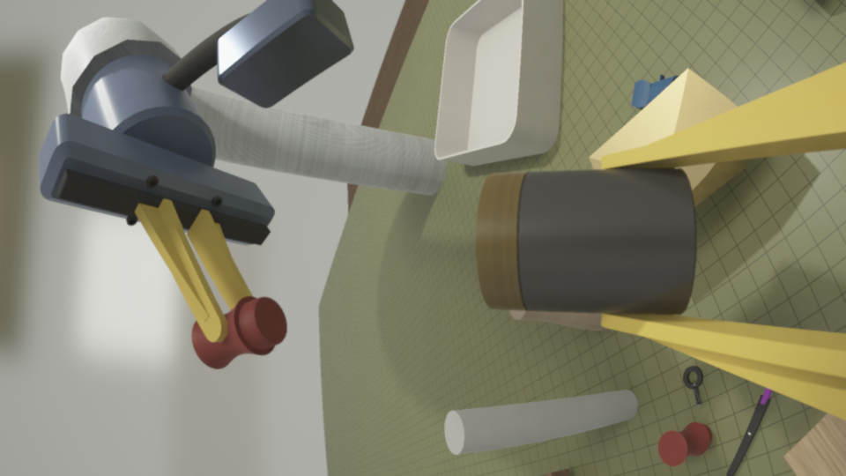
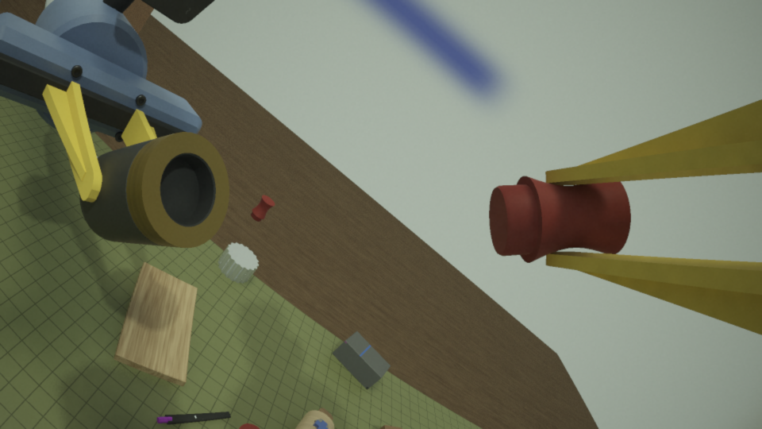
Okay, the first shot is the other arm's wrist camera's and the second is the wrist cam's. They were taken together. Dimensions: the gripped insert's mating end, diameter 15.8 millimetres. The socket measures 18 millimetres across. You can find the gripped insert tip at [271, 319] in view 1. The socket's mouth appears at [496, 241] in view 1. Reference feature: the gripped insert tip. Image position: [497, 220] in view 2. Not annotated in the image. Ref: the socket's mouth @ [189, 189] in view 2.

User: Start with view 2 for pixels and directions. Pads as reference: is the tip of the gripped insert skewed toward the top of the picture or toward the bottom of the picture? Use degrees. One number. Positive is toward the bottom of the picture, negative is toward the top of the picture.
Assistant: 3
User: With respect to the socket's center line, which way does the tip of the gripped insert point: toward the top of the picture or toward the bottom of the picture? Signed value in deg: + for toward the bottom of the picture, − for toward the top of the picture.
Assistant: 2
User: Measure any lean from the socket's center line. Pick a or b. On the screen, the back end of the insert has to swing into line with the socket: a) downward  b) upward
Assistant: a
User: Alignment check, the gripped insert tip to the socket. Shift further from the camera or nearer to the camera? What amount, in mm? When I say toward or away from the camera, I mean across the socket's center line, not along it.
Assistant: Nearer, 22.9 mm
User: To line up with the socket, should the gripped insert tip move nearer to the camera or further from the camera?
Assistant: Nearer
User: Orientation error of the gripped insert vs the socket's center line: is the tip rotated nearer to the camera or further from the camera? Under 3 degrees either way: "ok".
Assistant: Nearer
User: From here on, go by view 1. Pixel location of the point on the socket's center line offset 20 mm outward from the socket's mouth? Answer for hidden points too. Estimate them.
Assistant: [413, 241]
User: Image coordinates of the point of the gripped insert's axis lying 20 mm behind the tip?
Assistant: [230, 335]
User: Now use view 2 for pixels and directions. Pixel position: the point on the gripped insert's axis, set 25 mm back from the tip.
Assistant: [594, 215]
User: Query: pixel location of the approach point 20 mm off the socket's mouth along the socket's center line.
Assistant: [244, 185]
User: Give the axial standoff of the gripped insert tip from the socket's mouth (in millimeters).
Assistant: 70.9 mm
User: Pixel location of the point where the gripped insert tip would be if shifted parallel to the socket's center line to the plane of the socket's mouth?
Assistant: [249, 221]
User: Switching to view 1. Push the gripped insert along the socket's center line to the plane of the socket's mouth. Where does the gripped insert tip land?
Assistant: [499, 346]
